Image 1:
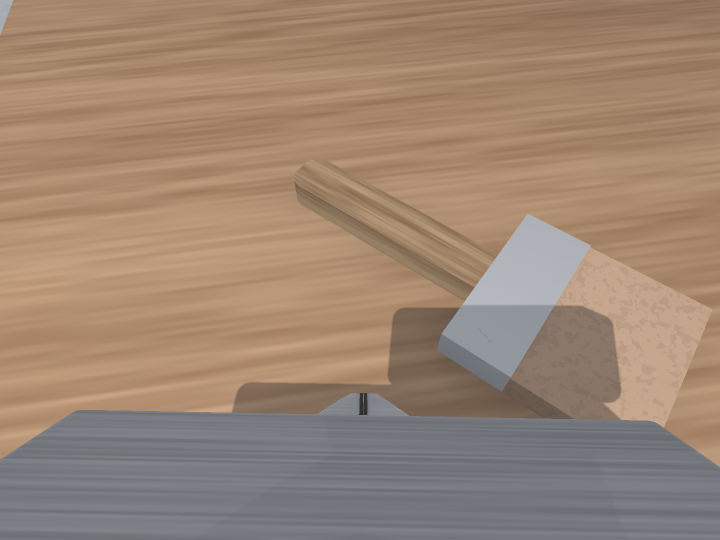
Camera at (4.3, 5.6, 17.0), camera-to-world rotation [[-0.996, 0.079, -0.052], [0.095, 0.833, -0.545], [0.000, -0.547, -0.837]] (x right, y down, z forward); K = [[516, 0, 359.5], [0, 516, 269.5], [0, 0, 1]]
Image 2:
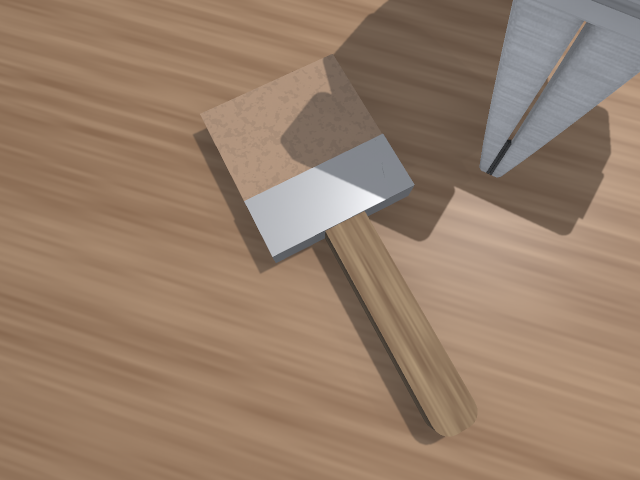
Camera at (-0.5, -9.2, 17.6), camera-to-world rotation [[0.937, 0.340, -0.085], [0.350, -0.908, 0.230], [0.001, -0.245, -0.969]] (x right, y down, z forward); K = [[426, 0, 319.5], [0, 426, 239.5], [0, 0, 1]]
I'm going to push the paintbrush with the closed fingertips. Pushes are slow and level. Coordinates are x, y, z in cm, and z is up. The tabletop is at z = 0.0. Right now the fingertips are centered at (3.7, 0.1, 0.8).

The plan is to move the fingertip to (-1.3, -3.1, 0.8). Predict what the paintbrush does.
It slides along with almost no turn.

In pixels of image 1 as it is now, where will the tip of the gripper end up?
(491, 301)

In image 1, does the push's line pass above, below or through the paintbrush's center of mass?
Through it
